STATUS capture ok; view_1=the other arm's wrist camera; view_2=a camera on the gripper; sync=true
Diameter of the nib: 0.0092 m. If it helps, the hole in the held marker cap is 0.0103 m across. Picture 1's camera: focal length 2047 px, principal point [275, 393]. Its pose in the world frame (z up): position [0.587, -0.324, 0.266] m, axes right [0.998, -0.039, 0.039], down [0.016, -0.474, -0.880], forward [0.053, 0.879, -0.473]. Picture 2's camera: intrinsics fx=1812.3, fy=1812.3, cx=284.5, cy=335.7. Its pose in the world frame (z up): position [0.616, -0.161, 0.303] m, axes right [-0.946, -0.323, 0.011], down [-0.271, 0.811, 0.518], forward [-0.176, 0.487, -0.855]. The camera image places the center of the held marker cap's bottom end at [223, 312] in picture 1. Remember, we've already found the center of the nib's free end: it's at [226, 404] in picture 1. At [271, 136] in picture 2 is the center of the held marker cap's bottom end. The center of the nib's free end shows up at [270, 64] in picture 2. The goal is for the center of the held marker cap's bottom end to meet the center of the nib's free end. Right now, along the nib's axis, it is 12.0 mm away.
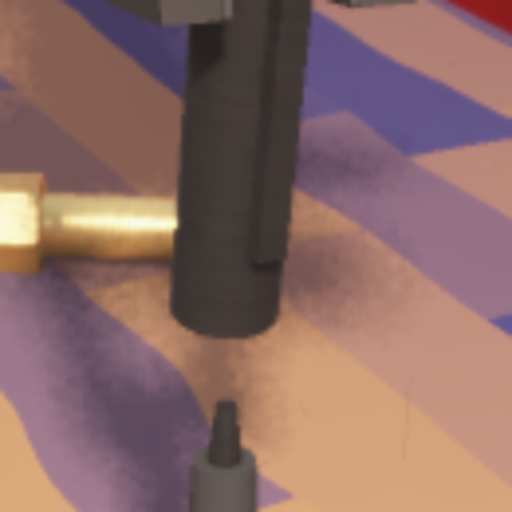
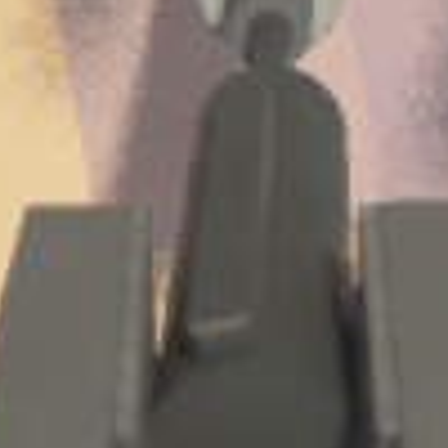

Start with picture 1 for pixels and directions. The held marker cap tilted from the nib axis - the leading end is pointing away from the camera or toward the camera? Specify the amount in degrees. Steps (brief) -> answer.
Leading end at [223, 312]
30 mm back along its center line: [242, 88]
If it were straight, that would be at [230, 82]
The difference has a component of 4.8 px toward the camera
At about 2.92 px/mm, that's 4.8 / 2.92 = 1.6 mm
Its tail end leans asin(1.6 / 30) = 3° that way, so its leading end points away from the camera
Answer: Away, 3°

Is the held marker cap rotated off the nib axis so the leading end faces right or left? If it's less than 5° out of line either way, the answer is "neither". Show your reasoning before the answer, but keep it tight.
Leading end at [223, 312]
30 mm back along its center line: [242, 88]
If it were straight, that would be at [230, 82]
The difference has a component of 12.3 px right
At about 8.57 px/mm, that's 12.3 / 8.57 = 1.4 mm
Its tail end leans asin(1.4 / 30) = 3° that way, so its leading end points left
Answer: neither

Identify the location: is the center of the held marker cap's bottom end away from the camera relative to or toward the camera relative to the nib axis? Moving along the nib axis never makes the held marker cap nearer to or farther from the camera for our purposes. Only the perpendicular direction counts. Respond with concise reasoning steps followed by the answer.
Picture 1: leading end at [223, 312], nib at [226, 404]
Picture 2: leading end at [271, 136], nib at [270, 64]
Let g be the gap along the axis, d the offset away from picture 1's camera, and s the offset to the right in picture 1
s ≈ -0.7 mm
In picture 1 it looks 11.4 mm out along the axis: 0.88 g + 0.48 d = 11.4
In picture 2 it looks 6.4 mm out along the axis: 0.39 g + 0.86 d - 0.33 s = 6.4
Solving: g = 12.0 mm, d = 1.7 mm
Answer: Away
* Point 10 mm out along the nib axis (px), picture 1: [228, 333]
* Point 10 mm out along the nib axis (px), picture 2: [271, 107]
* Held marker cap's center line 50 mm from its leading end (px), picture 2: [254, 411]
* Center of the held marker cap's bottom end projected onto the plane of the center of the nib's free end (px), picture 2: [270, 82]
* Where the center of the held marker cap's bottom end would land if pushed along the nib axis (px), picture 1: [221, 397]
